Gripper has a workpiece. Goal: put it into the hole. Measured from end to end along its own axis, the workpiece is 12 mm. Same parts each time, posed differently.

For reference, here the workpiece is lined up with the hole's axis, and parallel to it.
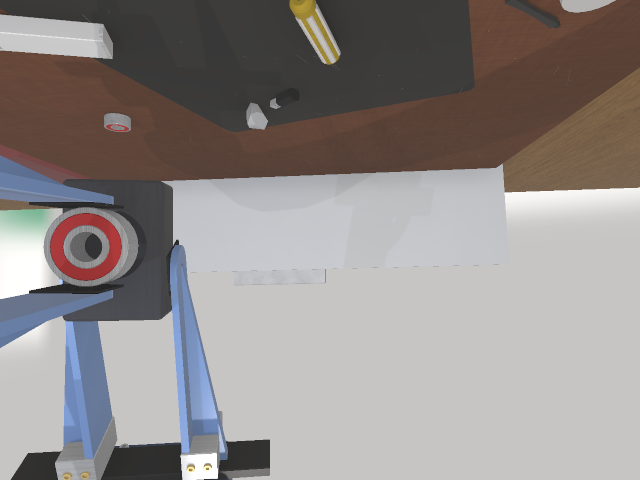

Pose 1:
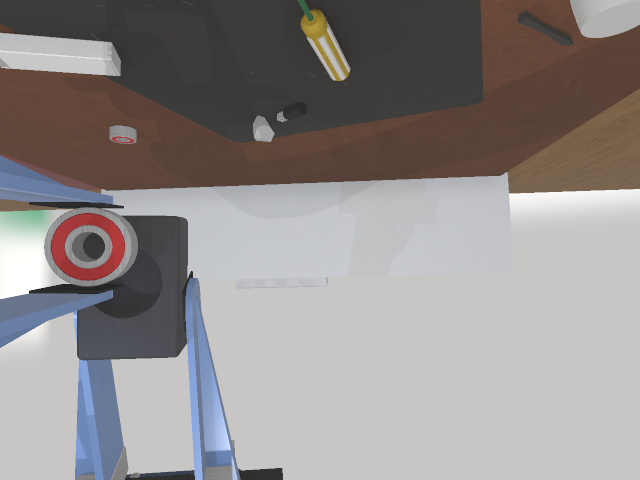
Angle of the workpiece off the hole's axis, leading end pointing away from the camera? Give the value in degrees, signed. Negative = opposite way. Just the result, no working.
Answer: 6
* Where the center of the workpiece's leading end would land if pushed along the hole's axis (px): [104, 245]
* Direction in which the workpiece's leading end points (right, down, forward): [-0.22, 0.00, 0.97]
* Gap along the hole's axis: 5.9 mm

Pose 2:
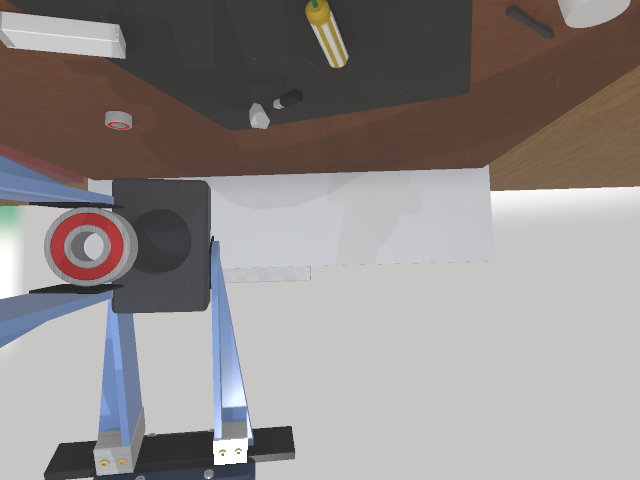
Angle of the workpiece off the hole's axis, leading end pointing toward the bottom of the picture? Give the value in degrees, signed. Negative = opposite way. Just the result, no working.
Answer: 2
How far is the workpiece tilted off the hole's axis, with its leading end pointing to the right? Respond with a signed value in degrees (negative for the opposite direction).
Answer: 0
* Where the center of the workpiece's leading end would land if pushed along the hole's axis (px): [112, 245]
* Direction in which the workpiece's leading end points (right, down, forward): [-0.17, 0.03, 0.98]
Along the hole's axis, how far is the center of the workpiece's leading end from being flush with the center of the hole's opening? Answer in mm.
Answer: Hard to tell from nearly end-on: about 13 to 33 mm. A look from the side would help.

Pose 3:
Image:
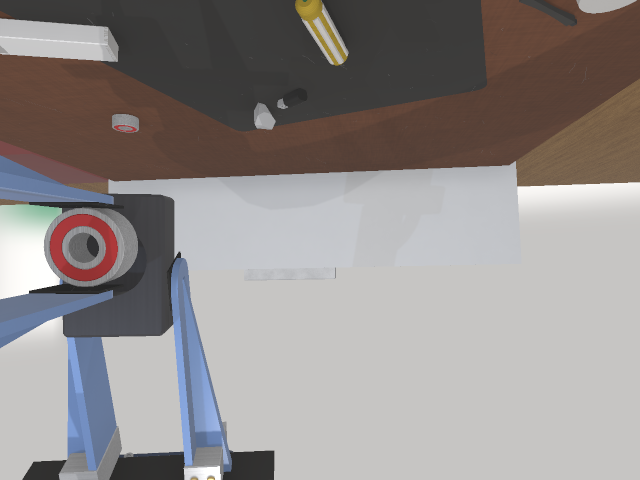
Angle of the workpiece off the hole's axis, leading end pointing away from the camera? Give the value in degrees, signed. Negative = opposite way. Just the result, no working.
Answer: -5
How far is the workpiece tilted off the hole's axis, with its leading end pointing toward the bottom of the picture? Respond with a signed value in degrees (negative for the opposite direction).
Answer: -2
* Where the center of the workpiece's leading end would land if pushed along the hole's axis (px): [108, 243]
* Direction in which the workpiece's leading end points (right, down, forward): [-0.02, -0.07, 1.00]
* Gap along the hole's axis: 7.1 mm

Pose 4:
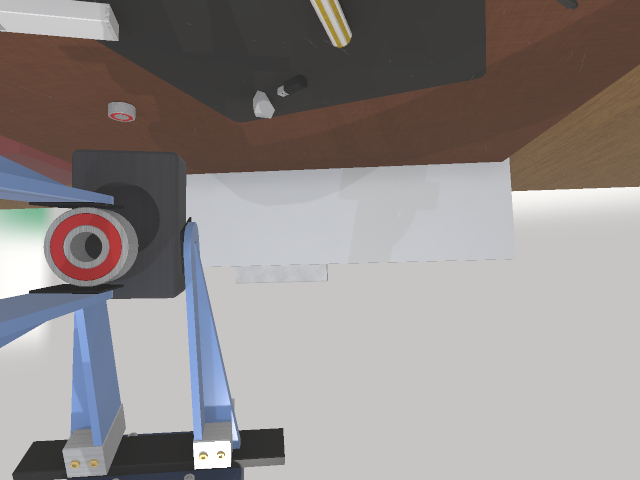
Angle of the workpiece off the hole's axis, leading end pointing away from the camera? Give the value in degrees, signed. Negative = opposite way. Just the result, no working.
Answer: 0
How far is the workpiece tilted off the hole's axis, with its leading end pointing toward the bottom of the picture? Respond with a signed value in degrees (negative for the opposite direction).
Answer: 0
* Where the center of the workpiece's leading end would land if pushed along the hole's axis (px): [100, 245]
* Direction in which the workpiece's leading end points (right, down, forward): [-0.13, -0.01, 0.99]
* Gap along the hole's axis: 1.2 mm

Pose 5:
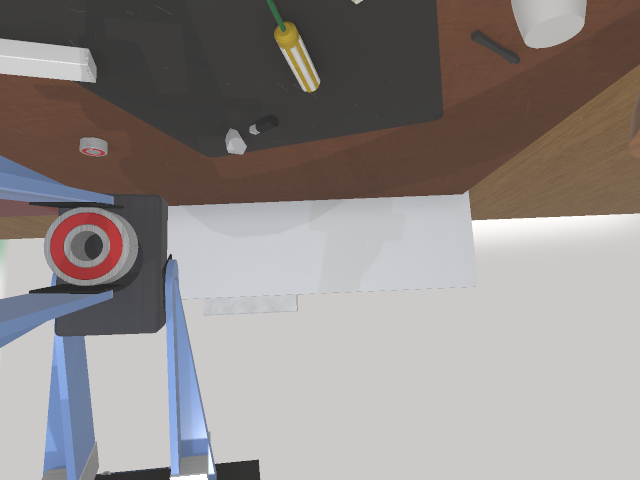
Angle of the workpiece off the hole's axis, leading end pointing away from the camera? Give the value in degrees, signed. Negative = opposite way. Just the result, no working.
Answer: -3
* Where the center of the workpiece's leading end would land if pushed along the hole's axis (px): [107, 248]
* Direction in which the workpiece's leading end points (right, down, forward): [-0.15, 0.07, 0.99]
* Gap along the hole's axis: 10.7 mm

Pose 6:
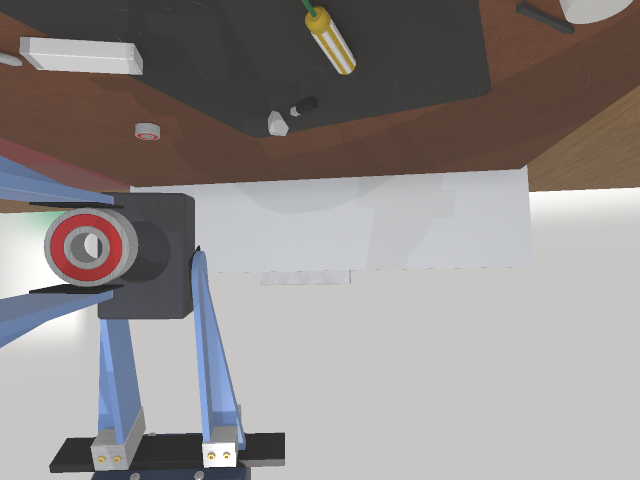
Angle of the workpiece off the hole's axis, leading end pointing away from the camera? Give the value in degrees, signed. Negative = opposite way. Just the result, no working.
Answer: 4
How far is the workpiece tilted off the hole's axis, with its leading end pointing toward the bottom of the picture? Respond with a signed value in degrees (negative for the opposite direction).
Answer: -4
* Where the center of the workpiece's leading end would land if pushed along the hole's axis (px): [128, 242]
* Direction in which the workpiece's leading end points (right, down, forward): [-0.14, -0.07, 0.99]
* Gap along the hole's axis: 28.2 mm

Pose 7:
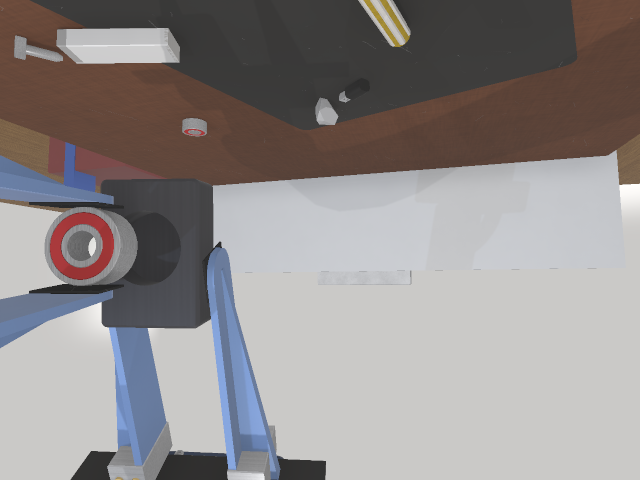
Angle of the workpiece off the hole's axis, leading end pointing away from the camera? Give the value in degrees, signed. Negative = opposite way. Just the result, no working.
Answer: 0
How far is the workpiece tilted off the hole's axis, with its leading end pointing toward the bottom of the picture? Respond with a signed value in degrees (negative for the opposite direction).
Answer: 5
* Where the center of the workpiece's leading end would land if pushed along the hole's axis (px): [106, 247]
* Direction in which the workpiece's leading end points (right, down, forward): [0.08, 0.08, 0.99]
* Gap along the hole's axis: 2.6 mm
